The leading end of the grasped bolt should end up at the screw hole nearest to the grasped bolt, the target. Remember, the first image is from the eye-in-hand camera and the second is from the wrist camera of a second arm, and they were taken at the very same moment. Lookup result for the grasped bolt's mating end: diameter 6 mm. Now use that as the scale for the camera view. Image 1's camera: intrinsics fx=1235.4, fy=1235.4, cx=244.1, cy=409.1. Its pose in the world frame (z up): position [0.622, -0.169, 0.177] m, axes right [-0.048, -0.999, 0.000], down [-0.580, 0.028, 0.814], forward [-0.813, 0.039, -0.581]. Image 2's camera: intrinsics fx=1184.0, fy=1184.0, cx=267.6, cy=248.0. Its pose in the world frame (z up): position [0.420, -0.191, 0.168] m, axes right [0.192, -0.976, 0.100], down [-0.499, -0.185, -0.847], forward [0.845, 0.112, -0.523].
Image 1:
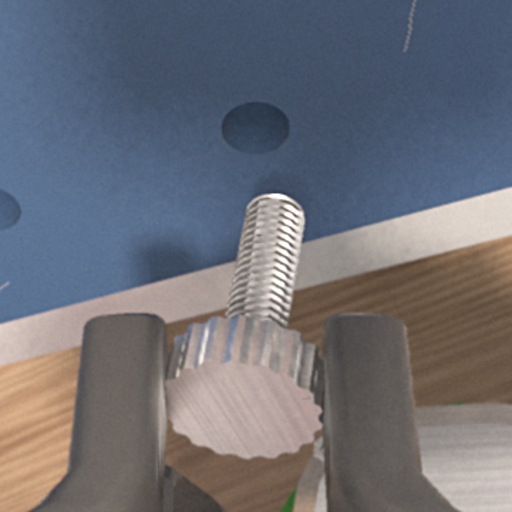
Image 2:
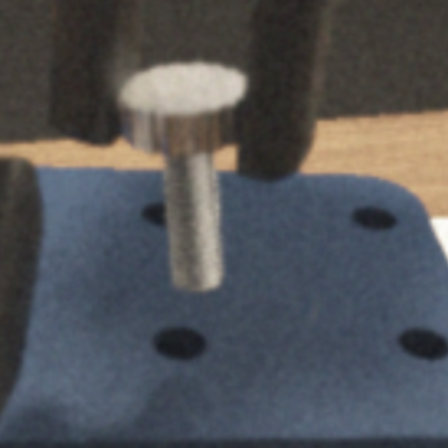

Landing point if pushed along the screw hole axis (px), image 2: (191, 352)

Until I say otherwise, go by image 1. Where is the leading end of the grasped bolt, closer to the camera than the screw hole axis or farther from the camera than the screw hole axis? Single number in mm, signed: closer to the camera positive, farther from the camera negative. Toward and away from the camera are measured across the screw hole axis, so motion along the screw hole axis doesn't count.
-1
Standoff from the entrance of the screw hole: 11 mm
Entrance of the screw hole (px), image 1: (255, 128)
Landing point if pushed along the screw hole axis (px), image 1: (274, 138)

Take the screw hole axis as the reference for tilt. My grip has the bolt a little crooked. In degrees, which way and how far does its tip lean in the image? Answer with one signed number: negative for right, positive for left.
-8°

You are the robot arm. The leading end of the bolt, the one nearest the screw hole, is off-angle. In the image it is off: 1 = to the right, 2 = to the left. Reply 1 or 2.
1
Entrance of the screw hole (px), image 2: (180, 343)

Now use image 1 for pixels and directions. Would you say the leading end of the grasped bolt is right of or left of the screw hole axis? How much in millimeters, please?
2 mm right

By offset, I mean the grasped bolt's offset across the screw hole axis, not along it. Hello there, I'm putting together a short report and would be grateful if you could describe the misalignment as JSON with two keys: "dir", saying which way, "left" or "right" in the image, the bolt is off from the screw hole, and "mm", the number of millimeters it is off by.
{"dir": "right", "mm": 2}
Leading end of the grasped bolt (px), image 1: (275, 213)
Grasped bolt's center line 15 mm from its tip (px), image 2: (189, 165)
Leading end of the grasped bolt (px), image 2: (197, 280)
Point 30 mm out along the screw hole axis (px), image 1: (257, 360)
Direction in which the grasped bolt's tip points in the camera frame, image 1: [0.14, -0.80, 0.58]
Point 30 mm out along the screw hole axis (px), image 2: (196, 125)
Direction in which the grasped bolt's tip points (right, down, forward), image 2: [0.04, 0.87, 0.49]
